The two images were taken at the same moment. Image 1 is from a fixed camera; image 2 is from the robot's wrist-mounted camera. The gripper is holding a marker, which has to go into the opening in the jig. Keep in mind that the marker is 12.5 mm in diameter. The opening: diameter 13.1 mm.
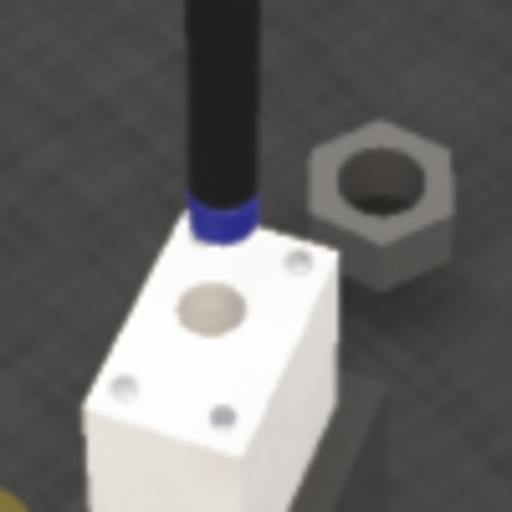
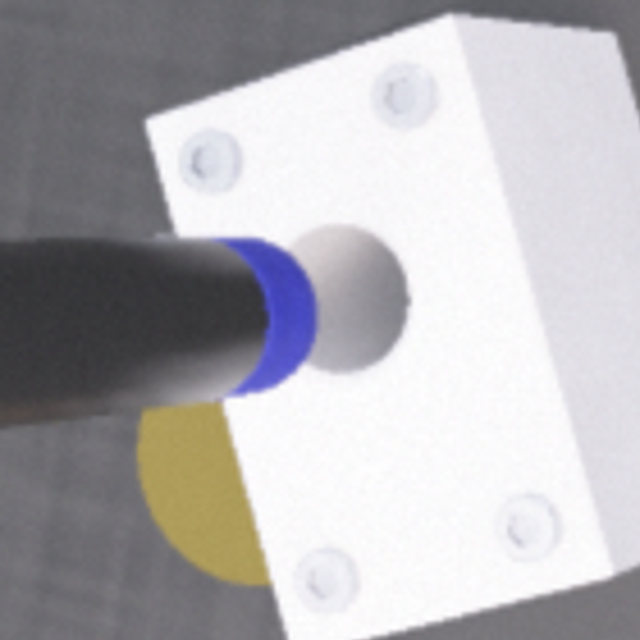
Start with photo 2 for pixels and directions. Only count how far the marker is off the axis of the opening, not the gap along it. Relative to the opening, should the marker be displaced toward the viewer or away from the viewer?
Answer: Away from the viewer

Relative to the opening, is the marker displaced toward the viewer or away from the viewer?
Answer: Toward the viewer
